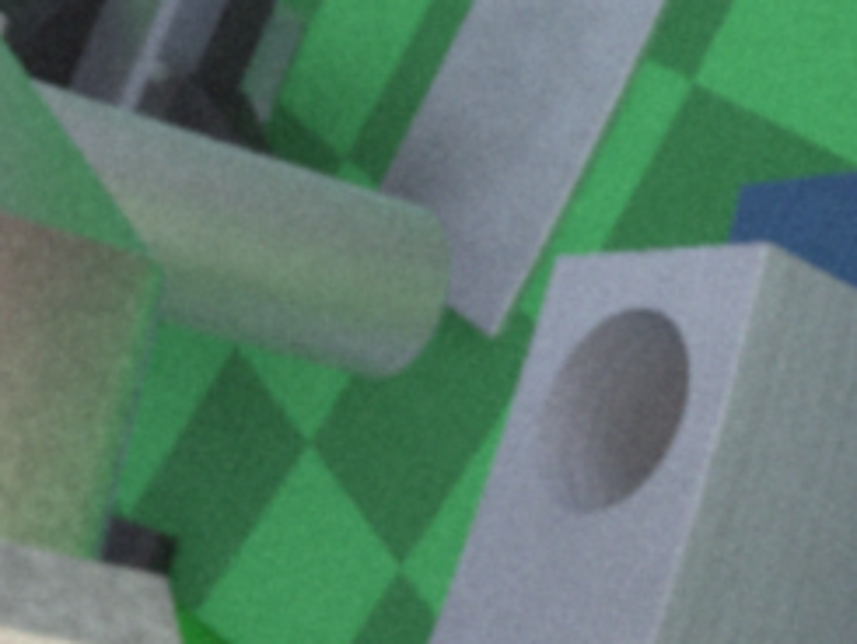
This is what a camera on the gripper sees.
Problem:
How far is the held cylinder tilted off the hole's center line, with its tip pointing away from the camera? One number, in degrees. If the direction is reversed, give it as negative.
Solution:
-1
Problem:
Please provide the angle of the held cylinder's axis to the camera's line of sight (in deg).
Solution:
59
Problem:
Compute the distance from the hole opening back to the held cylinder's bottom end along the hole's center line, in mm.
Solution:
27.9
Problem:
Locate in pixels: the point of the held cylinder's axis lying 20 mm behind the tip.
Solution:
x=270, y=255
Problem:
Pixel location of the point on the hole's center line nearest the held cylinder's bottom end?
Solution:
x=448, y=339
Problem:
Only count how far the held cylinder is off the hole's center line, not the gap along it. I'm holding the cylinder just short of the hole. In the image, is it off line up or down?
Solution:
up
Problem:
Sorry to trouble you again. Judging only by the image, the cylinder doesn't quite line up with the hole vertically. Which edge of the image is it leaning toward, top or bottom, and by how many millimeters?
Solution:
Top, 2.8 mm
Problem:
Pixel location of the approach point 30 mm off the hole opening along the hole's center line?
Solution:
x=435, y=333
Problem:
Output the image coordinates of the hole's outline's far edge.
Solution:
x=551, y=383
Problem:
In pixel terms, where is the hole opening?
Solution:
x=610, y=410
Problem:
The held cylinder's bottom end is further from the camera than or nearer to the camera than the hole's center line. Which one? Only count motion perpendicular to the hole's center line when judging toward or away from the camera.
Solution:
Further
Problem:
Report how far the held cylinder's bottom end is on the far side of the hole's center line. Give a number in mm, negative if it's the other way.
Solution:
13.0
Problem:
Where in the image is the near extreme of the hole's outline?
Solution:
x=674, y=438
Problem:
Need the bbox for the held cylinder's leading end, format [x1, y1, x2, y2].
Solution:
[362, 221, 451, 369]
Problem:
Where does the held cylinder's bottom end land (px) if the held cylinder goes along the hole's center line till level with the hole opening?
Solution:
x=563, y=365
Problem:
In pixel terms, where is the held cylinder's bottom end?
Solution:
x=405, y=295
